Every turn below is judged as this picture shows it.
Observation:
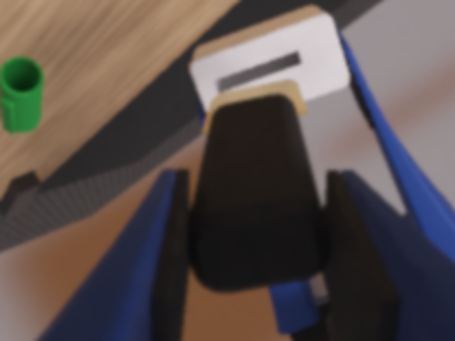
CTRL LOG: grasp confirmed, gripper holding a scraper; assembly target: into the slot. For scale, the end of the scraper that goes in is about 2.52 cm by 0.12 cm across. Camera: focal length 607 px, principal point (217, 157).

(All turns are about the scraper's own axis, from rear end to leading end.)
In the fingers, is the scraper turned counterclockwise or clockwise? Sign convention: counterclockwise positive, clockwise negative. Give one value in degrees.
+14
